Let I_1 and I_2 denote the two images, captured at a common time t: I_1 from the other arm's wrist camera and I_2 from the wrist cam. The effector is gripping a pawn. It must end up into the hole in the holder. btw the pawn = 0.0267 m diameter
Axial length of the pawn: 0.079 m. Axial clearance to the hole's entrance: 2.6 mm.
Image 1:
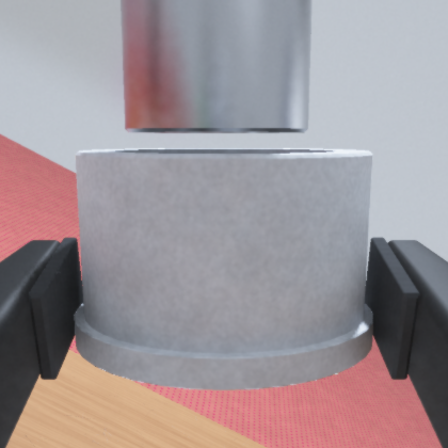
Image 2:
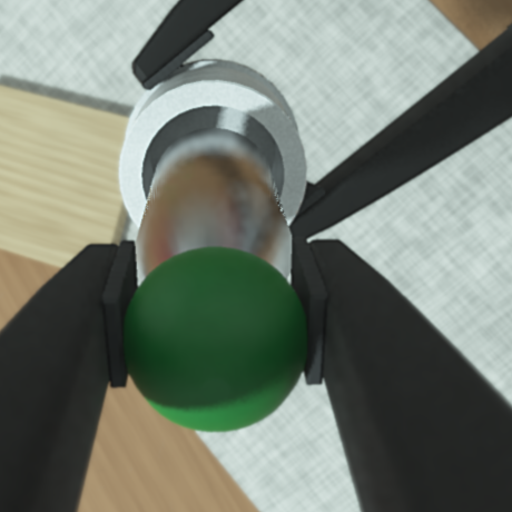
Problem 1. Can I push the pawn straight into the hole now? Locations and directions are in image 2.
Yes. It's lined up and straight, so guide it straight in.
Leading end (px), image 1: [216, 132]
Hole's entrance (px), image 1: [224, 150]
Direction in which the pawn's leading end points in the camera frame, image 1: [0.00, 0.97, 0.23]
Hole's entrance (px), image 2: [212, 178]
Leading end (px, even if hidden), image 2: [212, 186]
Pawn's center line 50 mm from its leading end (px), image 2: [214, 281]
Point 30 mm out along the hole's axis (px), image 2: [213, 223]
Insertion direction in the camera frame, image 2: [0.01, -0.42, 0.91]
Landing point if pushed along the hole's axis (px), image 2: [212, 183]
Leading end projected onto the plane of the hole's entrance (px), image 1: [216, 150]
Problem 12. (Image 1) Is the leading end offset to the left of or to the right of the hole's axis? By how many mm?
Left, 1.0 mm
